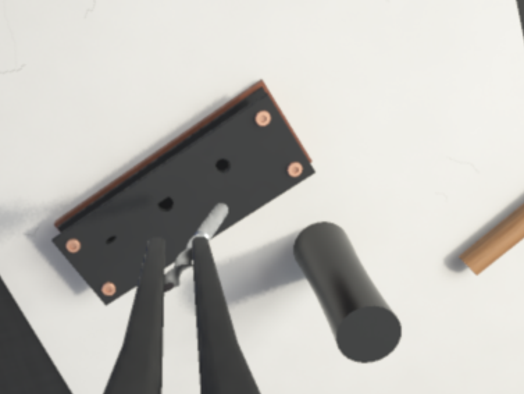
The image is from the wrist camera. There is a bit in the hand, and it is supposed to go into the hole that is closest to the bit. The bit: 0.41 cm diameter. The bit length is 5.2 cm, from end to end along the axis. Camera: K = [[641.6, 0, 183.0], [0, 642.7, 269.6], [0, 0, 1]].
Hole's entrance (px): (222, 166)
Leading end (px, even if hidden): (221, 209)
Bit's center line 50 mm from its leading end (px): (169, 284)
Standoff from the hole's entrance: 33.1 mm
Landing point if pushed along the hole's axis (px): (214, 177)
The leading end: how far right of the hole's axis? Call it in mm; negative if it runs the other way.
-3.3
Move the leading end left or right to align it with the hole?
Right
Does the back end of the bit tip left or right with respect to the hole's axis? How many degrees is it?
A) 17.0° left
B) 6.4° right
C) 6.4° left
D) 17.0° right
A
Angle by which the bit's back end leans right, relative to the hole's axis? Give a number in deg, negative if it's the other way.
-17.0
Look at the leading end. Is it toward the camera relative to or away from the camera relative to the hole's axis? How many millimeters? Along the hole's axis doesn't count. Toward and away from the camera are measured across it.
Away, 3.0 mm
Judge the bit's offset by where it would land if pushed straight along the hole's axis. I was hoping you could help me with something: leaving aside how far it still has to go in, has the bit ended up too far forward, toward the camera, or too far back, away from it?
back
